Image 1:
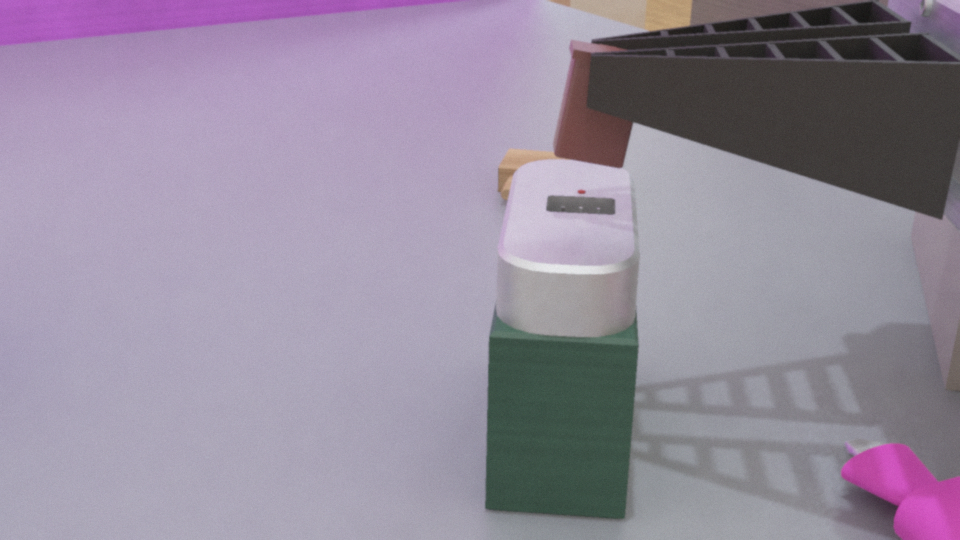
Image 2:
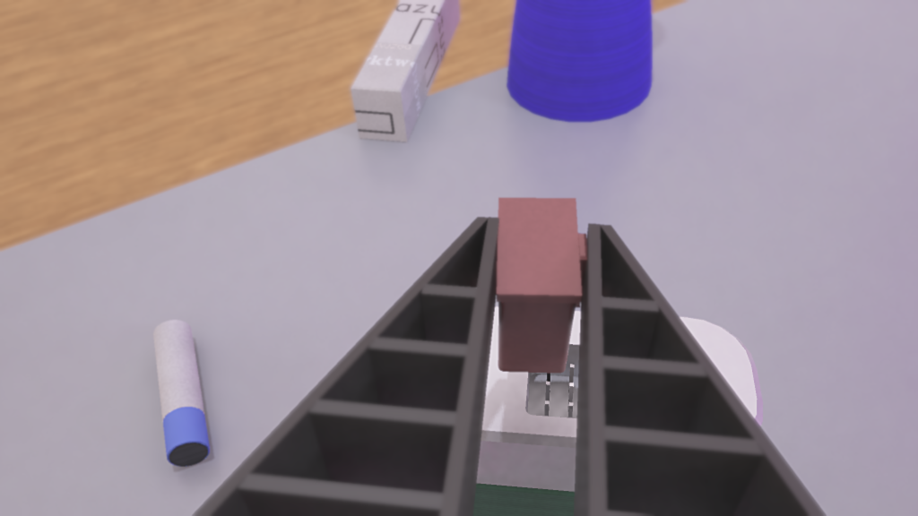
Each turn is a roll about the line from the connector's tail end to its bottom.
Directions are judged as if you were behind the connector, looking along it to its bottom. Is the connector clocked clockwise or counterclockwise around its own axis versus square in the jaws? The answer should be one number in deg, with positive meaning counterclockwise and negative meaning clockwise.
4

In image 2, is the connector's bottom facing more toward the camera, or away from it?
Away

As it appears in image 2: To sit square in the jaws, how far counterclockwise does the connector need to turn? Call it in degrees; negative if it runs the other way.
-4
